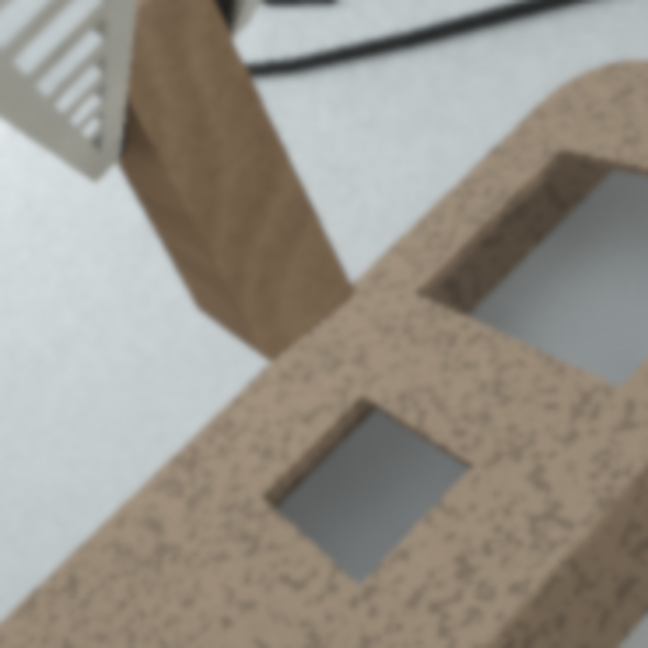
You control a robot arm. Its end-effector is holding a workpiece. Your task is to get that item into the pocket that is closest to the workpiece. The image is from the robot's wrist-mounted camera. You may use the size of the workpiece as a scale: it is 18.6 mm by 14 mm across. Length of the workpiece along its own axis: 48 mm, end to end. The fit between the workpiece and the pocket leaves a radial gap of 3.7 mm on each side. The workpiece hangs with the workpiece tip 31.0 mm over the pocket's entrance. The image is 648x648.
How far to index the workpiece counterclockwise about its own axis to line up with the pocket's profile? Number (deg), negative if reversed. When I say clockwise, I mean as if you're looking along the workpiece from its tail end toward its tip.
0

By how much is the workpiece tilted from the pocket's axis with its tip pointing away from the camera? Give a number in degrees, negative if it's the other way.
3

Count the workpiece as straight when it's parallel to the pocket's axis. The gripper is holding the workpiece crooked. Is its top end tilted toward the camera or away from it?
toward

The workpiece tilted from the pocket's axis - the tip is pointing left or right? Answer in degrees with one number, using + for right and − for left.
-7

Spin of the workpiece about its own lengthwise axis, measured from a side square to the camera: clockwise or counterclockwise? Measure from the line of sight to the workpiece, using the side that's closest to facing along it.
Counterclockwise

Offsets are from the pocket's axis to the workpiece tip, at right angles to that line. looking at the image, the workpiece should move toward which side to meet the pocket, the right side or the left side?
the left side

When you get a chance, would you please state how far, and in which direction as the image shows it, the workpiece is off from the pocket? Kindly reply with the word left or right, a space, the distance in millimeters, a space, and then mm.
right 4.7 mm
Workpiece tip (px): (275, 306)
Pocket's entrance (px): (361, 482)
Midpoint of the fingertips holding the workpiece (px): (154, 84)
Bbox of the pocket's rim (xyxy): [261, 395, 473, 585]
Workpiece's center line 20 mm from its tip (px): (211, 182)
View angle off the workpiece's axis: 56°
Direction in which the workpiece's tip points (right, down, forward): [0.43, 0.83, 0.36]
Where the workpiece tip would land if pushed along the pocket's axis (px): (391, 466)
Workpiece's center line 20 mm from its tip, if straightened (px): (192, 191)
